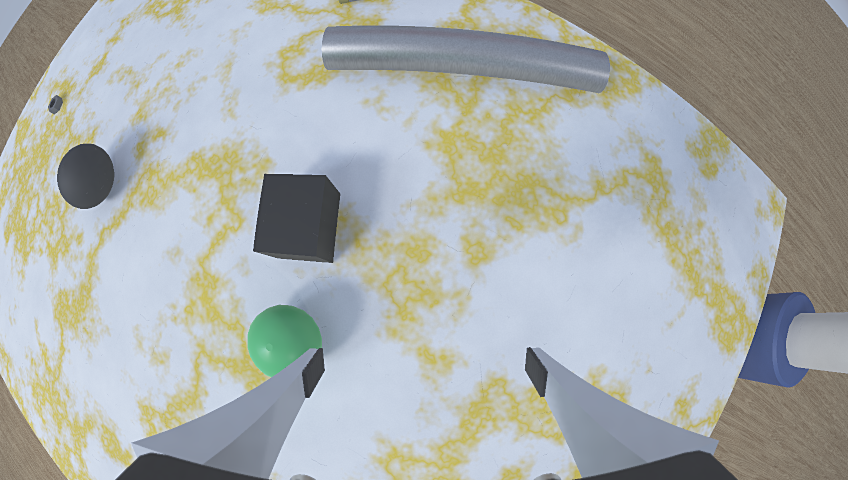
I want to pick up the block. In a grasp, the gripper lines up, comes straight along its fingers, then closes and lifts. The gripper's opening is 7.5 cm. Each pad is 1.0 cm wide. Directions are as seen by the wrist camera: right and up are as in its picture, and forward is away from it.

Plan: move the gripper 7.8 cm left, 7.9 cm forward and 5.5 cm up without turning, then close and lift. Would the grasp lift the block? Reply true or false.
true
